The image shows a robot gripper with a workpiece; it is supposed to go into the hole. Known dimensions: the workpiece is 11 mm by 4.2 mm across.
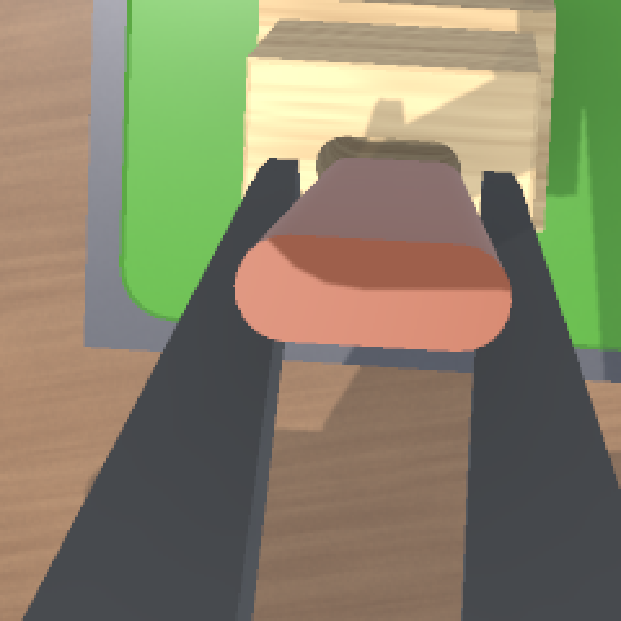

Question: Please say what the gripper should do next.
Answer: Swing the workpiece's rear end 2° left and 10° down in the image, pivoting on its tip. Shift the workpiece 0.7 mm left and 0.6 mm up in the image. Then slide it straight in.
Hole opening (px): (388, 168)
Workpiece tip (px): (393, 186)
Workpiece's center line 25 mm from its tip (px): (388, 211)
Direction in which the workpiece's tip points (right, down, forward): [0.03, 0.04, 1.00]
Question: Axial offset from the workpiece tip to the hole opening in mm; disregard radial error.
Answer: Hard to tell from nearly end-on: about 0 to 9 mm. A side view would settle it.
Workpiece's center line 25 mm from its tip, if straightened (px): (373, 276)
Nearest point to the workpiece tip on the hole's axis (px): (385, 179)
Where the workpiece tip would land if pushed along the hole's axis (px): (396, 176)
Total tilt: 10°
